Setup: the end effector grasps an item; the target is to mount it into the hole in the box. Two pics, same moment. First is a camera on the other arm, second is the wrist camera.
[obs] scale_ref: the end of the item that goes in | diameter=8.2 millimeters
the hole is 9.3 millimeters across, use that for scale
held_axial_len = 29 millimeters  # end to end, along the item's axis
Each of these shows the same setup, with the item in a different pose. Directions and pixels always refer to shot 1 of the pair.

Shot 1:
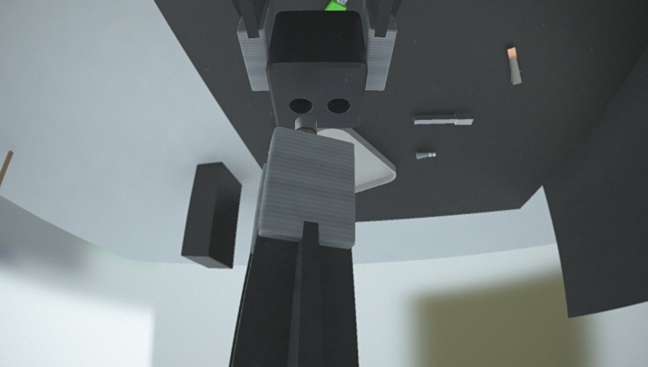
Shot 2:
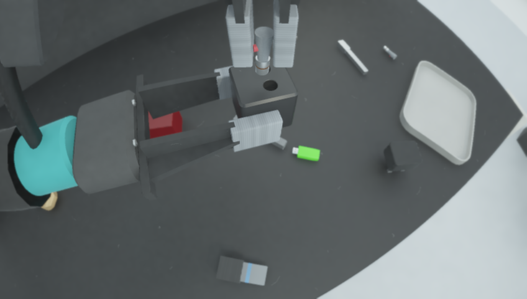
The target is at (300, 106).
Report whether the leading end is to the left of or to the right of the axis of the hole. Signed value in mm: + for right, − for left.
2.4

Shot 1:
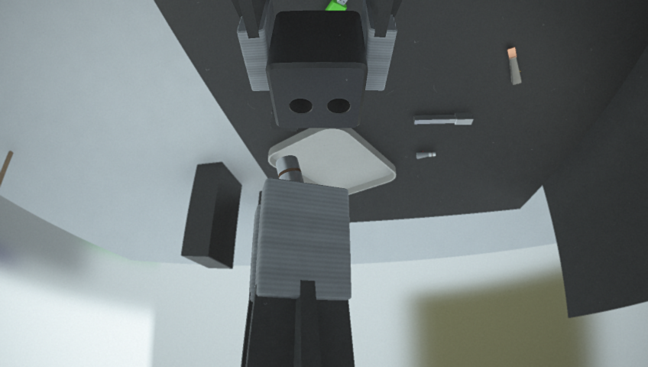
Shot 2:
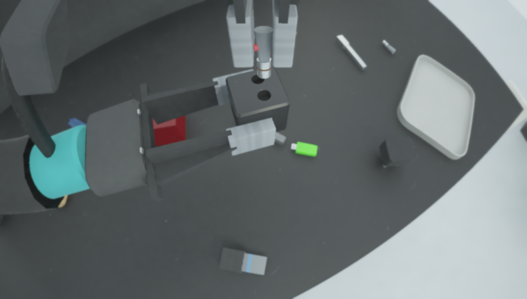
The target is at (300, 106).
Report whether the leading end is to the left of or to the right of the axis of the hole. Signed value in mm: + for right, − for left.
-4.2

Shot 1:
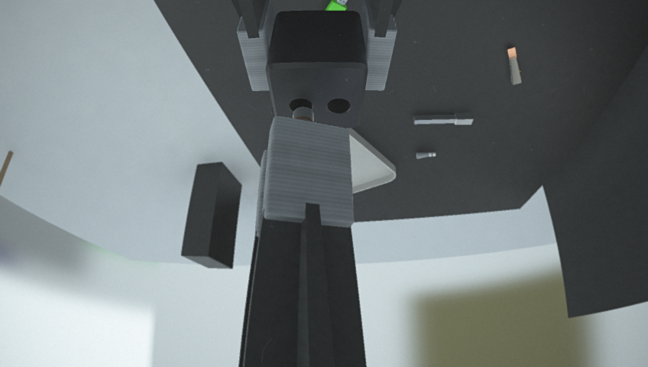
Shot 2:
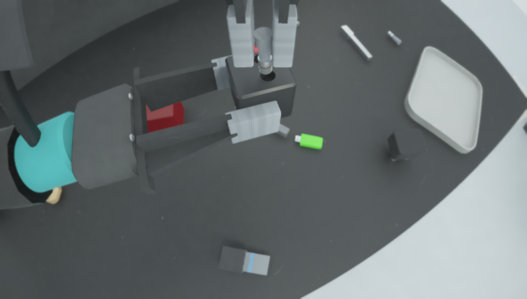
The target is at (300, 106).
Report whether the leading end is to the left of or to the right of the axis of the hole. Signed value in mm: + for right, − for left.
1.1

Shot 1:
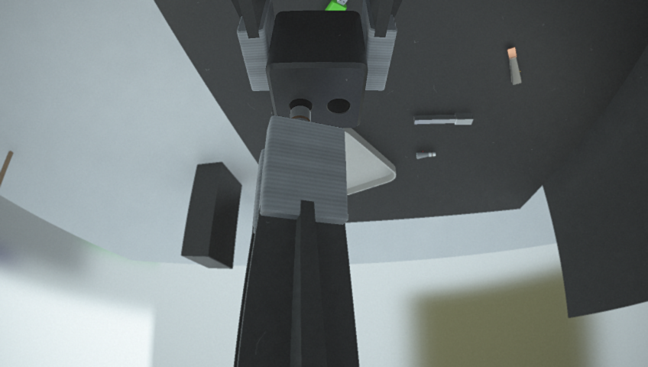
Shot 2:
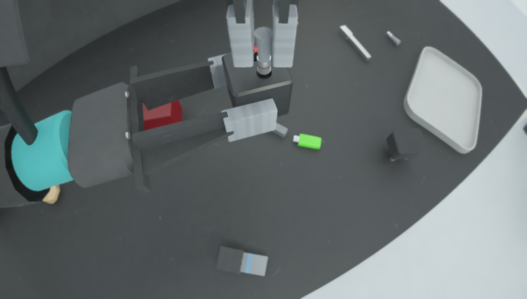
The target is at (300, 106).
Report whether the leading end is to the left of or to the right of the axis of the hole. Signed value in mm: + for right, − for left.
0.0
